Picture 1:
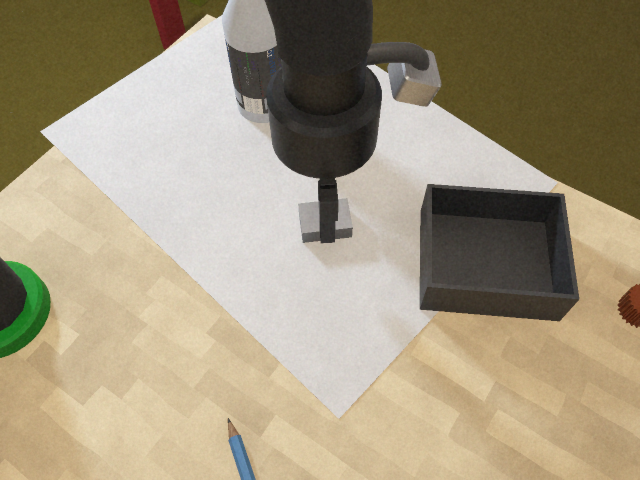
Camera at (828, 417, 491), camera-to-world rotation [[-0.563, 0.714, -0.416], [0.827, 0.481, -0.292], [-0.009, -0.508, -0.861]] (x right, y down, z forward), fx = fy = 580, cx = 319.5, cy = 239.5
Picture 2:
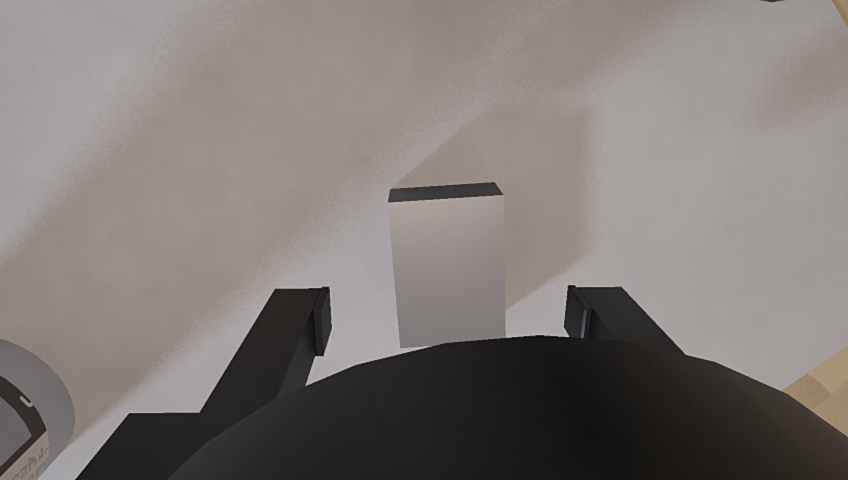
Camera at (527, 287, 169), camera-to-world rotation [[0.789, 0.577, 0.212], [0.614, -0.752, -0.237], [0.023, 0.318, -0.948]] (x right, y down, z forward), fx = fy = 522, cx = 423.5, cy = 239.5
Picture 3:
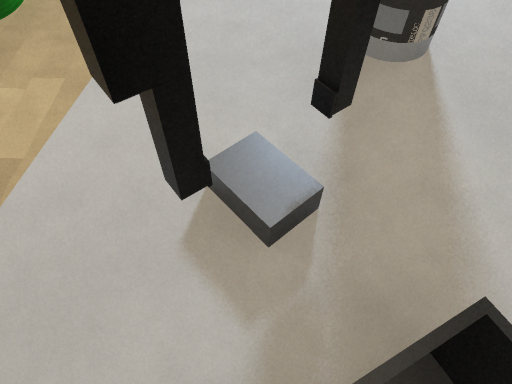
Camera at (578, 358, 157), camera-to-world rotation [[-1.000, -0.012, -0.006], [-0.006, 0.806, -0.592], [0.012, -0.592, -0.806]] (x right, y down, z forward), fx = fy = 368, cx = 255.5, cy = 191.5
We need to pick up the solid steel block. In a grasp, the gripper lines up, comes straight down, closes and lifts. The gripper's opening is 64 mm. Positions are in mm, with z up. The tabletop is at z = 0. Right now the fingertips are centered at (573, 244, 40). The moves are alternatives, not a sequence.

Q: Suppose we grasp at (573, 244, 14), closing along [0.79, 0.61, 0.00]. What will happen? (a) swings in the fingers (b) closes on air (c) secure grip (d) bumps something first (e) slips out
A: c

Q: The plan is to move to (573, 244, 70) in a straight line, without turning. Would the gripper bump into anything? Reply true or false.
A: false

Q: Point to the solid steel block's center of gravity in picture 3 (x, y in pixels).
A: (261, 186)

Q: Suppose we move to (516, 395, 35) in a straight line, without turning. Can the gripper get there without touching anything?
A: No

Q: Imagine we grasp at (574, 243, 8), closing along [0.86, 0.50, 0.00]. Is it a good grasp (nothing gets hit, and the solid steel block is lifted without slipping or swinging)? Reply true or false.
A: true

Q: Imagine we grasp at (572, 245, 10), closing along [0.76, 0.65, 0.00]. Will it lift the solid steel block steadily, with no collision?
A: Yes.
